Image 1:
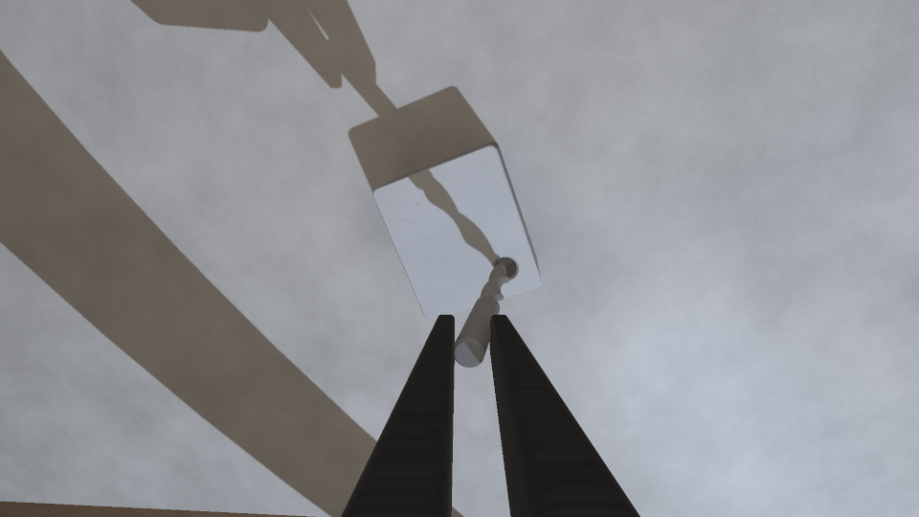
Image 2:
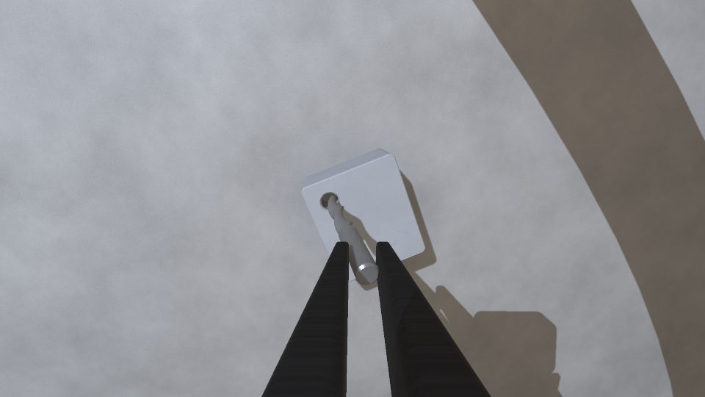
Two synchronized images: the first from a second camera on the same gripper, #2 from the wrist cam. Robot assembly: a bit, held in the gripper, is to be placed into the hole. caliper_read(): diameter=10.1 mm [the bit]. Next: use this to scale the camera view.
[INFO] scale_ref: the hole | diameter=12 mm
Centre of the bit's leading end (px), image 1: [502, 272]
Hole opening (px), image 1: [505, 268]
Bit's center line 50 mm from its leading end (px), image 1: [487, 306]
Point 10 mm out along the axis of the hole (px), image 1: [504, 275]
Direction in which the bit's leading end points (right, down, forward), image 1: [0.21, -0.24, 0.95]
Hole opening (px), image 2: [330, 202]
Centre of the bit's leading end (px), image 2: [332, 202]
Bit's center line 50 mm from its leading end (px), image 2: [347, 233]
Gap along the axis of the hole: 4 mm
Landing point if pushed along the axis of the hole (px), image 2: [332, 201]
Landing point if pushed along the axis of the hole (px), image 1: [502, 269]

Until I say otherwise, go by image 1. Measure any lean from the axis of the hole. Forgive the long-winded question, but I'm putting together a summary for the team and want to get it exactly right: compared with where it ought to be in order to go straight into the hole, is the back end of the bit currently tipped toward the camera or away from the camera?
Toward

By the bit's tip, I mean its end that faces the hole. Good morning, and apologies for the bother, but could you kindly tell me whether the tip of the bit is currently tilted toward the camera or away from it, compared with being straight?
Away

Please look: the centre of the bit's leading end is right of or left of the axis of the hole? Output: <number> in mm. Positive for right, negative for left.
-2

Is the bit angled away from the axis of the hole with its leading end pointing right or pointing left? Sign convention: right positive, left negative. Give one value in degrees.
5.7

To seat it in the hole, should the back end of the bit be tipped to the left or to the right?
right
